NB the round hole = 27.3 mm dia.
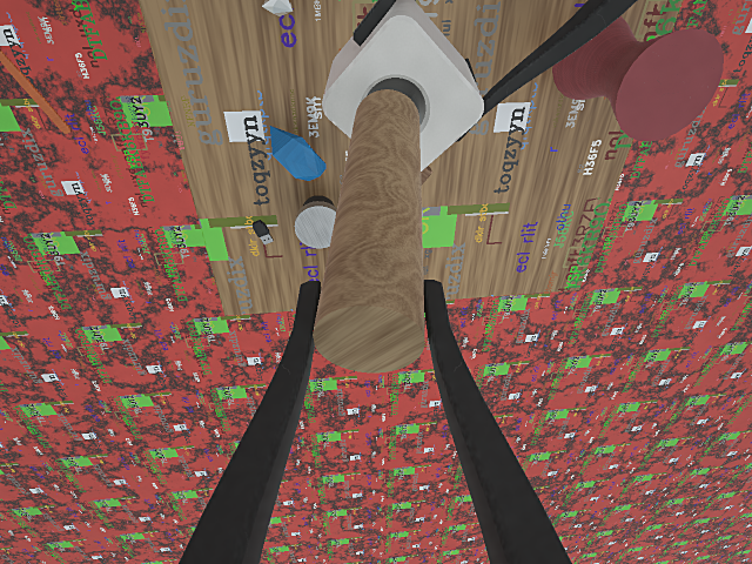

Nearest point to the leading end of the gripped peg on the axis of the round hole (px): (395, 122)
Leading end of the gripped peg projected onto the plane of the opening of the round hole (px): (386, 111)
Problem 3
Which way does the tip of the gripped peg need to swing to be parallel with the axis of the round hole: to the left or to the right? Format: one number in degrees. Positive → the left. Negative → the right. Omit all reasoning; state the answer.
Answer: 3
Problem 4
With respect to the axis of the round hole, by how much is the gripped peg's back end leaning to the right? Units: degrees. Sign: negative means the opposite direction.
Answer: -3
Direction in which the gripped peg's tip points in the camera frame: [0.06, -0.72, 0.69]
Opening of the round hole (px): (394, 111)
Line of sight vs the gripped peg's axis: 26°
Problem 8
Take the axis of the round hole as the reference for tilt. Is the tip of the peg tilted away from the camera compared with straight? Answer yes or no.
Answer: no
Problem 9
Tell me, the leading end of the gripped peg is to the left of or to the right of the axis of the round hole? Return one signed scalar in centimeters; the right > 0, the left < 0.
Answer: -0.34
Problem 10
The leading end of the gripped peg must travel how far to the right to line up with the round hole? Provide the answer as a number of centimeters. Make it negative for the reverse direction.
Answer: 0.34
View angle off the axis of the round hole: 22°
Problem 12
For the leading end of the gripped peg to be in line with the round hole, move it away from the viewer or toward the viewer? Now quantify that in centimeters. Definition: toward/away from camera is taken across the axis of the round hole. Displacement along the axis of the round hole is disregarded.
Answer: 0.05 cm away
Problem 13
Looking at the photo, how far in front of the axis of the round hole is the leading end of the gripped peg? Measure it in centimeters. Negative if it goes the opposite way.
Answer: 0.05
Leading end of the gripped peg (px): (387, 122)
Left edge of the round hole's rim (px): (363, 113)
